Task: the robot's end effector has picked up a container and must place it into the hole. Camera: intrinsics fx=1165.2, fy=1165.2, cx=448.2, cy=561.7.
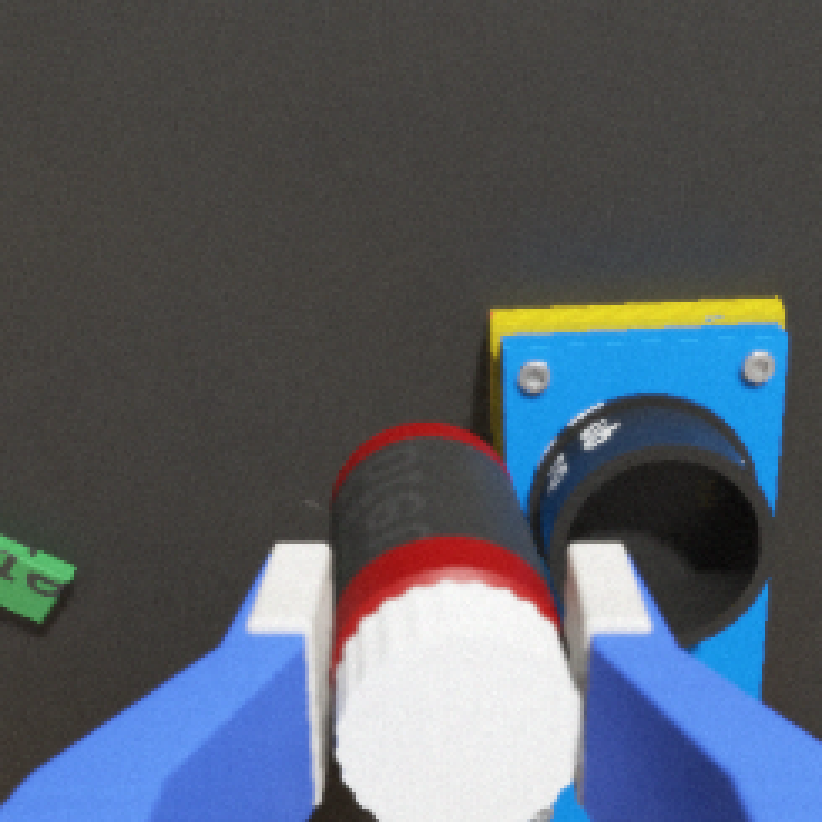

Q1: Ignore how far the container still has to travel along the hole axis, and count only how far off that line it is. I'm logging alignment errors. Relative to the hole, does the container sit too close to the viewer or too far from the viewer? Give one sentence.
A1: It sits too close to the viewer.

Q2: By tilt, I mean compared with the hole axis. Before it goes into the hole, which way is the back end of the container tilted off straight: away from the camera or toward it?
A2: The back end is tilted 3.1° away from the camera.

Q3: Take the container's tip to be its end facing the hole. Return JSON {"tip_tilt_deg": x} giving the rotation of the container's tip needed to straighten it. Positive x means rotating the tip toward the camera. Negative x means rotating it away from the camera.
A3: {"tip_tilt_deg": -3.1}

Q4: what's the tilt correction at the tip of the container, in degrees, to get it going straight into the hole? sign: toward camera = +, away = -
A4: -3.1°

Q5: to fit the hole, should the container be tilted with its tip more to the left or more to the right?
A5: right

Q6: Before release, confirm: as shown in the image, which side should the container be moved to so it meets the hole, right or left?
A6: Right

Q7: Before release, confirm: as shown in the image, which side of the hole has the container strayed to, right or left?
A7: Left
